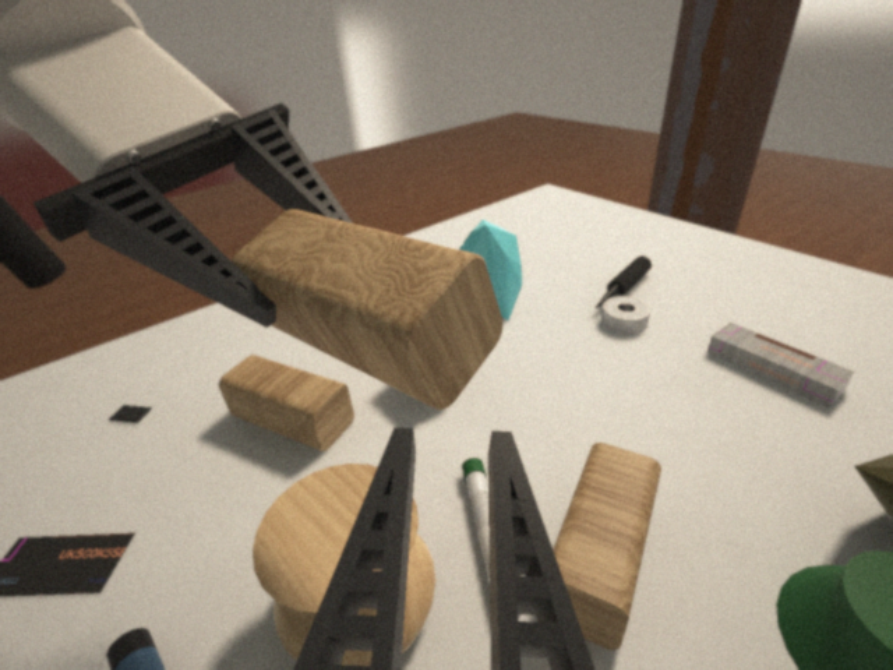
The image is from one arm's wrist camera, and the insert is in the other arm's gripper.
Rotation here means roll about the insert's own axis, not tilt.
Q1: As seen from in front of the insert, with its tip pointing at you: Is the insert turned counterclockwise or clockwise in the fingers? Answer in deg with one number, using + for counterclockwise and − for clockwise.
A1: +12
